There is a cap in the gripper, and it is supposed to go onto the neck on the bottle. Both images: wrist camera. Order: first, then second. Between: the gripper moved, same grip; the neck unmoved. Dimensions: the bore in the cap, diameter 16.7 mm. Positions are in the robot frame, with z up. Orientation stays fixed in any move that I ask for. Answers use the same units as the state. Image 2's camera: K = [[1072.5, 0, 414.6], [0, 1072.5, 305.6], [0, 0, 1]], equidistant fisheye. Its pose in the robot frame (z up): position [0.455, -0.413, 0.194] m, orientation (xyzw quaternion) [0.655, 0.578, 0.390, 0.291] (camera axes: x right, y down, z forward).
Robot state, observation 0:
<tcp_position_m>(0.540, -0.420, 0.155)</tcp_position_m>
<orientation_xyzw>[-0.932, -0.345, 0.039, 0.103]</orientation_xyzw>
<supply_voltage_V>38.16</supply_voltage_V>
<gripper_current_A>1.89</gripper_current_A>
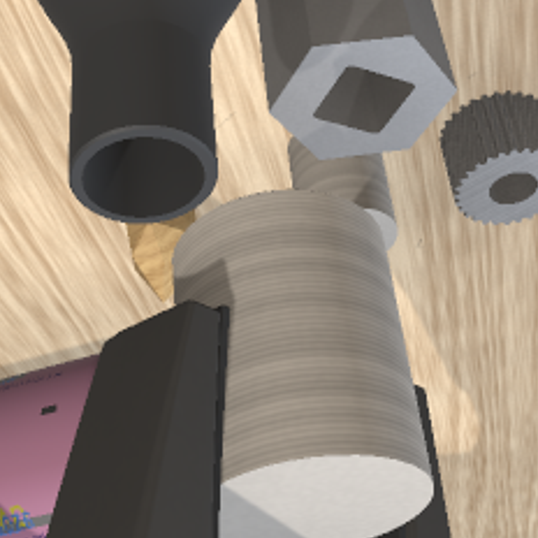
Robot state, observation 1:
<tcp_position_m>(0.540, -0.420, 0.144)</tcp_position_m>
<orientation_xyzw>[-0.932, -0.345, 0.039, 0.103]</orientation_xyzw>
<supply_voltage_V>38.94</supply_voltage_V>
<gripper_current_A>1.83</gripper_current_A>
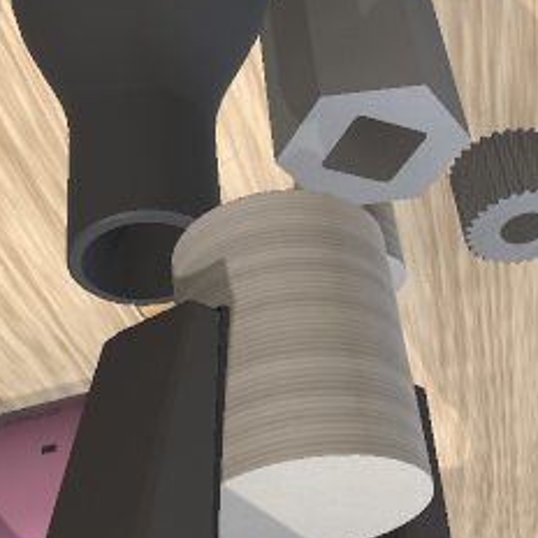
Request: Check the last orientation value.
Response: [-0.932, -0.345, 0.039, 0.103]
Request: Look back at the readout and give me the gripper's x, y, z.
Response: (0.540, -0.420, 0.144)
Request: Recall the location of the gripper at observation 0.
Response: (0.540, -0.420, 0.155)
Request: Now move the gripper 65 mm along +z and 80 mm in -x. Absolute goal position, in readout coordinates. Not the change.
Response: (0.460, -0.420, 0.209)
